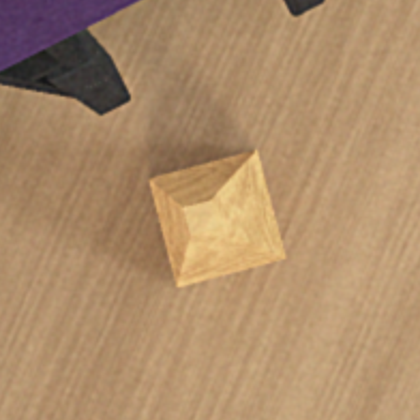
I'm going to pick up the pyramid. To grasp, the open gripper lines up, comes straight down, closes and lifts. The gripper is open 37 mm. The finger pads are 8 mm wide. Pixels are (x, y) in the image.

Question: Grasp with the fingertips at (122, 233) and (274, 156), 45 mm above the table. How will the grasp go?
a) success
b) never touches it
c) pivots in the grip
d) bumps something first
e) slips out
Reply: a
